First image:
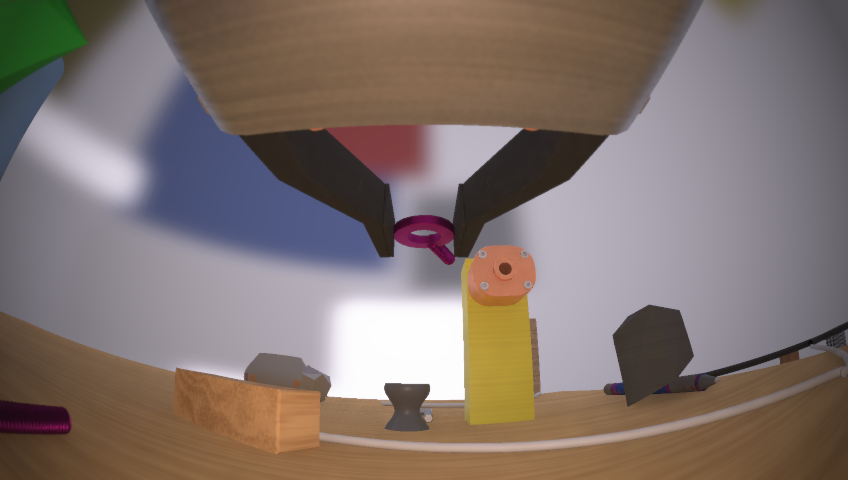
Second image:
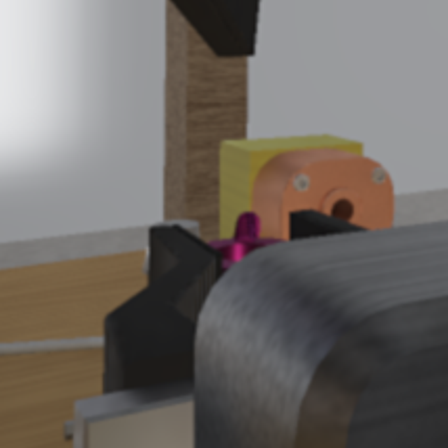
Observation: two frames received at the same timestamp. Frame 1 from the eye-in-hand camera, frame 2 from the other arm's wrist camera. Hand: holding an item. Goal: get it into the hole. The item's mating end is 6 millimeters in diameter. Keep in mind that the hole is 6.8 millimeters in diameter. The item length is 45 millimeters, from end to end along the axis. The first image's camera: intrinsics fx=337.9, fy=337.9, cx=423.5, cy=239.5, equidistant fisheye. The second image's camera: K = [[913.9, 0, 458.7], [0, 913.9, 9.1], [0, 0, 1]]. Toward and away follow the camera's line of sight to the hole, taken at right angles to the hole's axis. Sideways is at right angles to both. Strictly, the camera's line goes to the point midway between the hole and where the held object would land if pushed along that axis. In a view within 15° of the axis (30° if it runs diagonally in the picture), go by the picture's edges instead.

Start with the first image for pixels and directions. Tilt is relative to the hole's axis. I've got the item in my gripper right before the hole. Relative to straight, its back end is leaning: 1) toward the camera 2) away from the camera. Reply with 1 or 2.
1
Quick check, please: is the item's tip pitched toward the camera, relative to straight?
No
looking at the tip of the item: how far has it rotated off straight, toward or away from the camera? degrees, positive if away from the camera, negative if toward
+11°
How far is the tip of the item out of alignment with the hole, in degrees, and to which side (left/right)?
19 degrees, right
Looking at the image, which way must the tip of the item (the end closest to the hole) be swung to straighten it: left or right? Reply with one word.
left
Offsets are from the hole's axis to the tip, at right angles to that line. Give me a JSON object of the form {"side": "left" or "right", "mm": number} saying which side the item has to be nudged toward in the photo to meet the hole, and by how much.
{"side": "right", "mm": 27.3}
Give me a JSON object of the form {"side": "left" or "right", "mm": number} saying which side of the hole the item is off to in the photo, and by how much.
{"side": "left", "mm": 27.3}
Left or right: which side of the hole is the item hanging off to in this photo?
left
